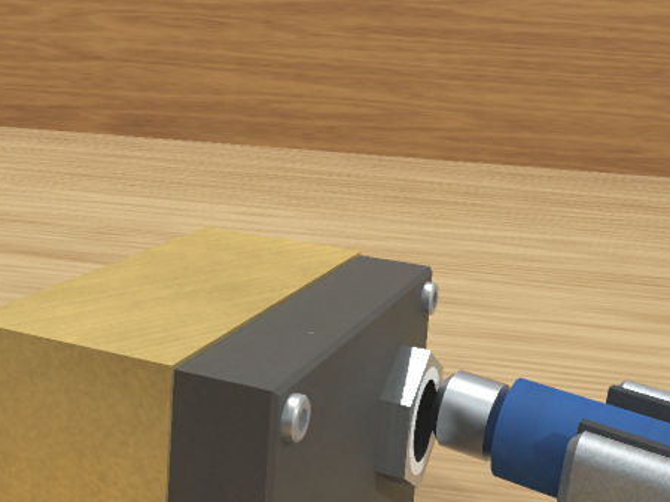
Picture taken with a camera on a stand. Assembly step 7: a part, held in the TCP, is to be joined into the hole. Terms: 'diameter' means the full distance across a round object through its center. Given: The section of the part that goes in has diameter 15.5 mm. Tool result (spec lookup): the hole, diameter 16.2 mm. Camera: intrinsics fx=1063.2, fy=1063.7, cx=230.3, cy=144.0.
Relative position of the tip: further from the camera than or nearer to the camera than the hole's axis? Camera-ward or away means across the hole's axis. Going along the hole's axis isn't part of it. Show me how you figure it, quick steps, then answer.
Tip at (441, 404), hole at (424, 420)
Gap along the axis ≈ 1.5 mm
Pushed straight in, it lands at (433, 402)
Its miss has a component of 5.6 px further from the camera
Scale that way ≈ 1.1 px/mm
Offset = 5.6 / 1.1 = 5.1 mm
Answer: Further
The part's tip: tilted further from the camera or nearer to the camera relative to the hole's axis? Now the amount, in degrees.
Further, 5°
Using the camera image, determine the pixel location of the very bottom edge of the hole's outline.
(417, 462)
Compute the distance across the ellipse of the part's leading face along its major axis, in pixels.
55 px
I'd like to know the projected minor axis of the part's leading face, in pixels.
16 px
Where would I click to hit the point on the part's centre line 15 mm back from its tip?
(513, 428)
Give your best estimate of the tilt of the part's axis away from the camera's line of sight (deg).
73°
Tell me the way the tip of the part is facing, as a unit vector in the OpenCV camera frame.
[-0.84, -0.19, 0.51]
